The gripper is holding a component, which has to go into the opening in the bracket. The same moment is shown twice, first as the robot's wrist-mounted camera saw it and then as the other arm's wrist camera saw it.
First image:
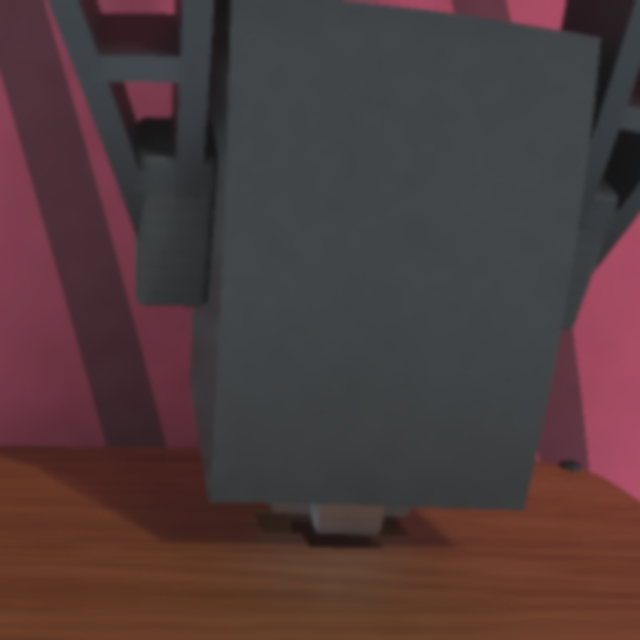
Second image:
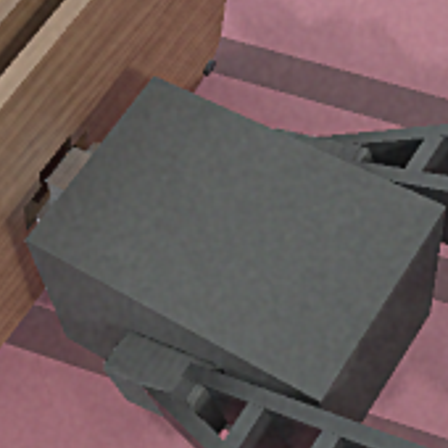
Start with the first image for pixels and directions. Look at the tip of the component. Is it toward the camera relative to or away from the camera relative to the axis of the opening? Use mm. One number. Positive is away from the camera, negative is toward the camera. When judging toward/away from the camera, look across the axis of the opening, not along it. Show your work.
The first image: tip at (334, 500), opening at (330, 522)
The second image: tip at (68, 191), opening at (57, 179)
Let g be the gap along the axis, d the offset away from the first image's camera, and s the offset to the right in the first image
s ≈ 0.4 mm
In the first image it looks 3.4 mm out along the axis: 0.95 g + 0.31 d = 3.4
In the second image it looks 0.9 mm across the axis (down is positive): 0.57 d + 0.82 s = 0.9
Solving: g = 3.3 mm, d = 1.0 mm
=> 1.0
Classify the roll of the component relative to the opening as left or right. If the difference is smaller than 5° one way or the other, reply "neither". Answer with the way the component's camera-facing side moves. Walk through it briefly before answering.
Across its tip, its midline runs from (269, 499) to (397, 502)
Matched to the opening, that would run from (269, 499) to (397, 502)
So it's rolled about 0°
=> neither
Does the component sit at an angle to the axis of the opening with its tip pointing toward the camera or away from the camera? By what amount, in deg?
away, 10°
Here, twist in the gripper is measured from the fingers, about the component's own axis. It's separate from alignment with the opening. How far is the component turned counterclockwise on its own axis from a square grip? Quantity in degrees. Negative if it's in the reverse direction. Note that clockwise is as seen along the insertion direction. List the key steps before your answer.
Across its tip, its midline runs from (269, 499) to (397, 502)
Square in the fingers, that would run from (269, 499) to (397, 502)
So it's rolled about 0°
=> 0
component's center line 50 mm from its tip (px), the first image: (369, 177)
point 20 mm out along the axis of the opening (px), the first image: (340, 395)
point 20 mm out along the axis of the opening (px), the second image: (135, 227)
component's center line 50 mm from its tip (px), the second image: (273, 296)
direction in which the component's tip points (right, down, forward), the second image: [-0.79, -0.43, 0.43]
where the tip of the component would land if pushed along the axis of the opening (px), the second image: (56, 183)
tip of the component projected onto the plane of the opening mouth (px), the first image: (332, 520)
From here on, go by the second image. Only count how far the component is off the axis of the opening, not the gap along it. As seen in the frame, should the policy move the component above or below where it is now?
Above
